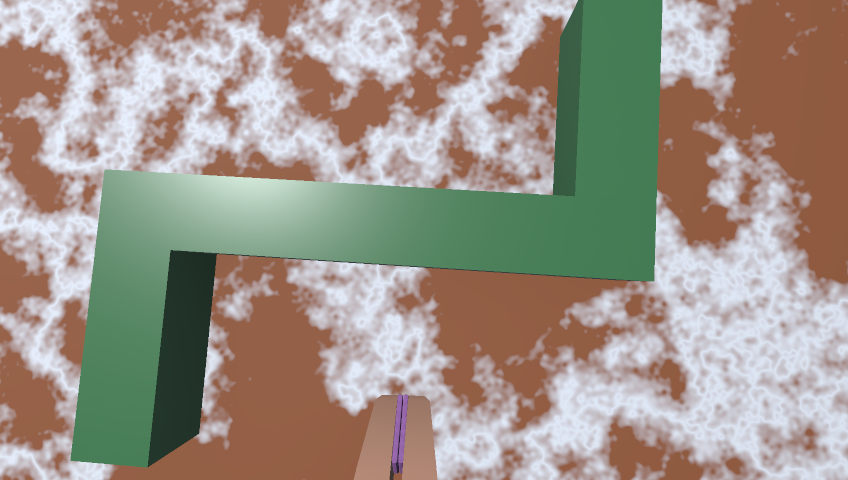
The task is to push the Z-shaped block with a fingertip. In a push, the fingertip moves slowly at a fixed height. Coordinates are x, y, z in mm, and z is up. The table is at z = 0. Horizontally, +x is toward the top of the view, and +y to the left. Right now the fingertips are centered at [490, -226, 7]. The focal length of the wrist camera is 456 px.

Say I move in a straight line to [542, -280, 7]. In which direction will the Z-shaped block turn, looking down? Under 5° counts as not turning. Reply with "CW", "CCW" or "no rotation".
CCW

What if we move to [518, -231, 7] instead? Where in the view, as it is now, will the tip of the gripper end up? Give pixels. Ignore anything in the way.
[424, 295]

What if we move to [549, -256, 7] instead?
[514, 181]

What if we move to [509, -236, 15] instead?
[442, 334]

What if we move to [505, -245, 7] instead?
[475, 345]

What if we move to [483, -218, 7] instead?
[373, 429]
